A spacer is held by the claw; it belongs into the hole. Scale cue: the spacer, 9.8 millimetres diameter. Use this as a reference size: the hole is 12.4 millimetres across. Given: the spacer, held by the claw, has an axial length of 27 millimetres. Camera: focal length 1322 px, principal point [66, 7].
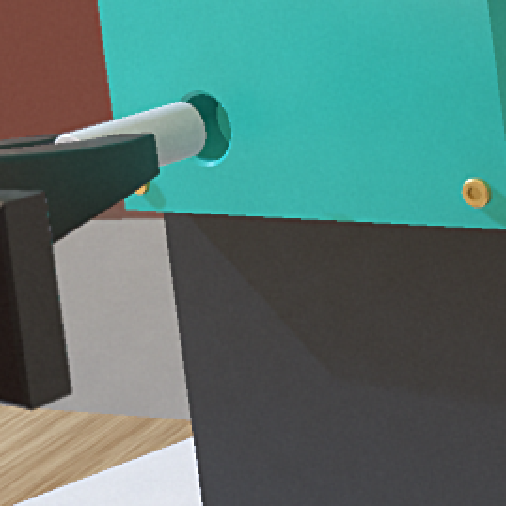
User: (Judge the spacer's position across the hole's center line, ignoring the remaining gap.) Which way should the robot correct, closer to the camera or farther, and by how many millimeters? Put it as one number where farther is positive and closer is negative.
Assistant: +3.5 mm
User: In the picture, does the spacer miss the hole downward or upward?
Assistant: It misses upward in the picture.
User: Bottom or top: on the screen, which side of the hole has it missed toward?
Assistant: top
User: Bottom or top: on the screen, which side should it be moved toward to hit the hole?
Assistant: bottom
